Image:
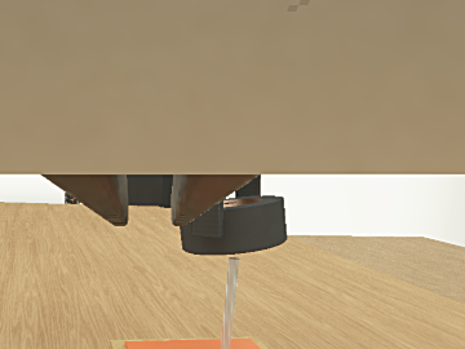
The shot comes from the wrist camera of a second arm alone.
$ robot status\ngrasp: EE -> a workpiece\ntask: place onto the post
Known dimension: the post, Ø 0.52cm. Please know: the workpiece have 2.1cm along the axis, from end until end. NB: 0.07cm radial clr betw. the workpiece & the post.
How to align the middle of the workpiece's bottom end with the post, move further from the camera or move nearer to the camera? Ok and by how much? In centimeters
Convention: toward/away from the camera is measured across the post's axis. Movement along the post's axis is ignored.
Unclear from this view: somewhere between 0.7 cm nearer and 0.6 cm further. I'd look again from closer, or from another side.
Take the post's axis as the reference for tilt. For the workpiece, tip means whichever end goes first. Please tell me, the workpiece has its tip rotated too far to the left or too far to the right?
Too far to the right.
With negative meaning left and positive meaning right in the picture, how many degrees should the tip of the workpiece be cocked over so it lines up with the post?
-10.9°
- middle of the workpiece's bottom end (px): (233, 243)
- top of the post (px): (234, 258)
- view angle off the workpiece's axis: 79.2°
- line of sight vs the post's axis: 77.6°
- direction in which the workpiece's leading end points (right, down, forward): [0.13, 0.98, 0.16]
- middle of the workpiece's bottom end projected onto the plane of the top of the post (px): (232, 256)
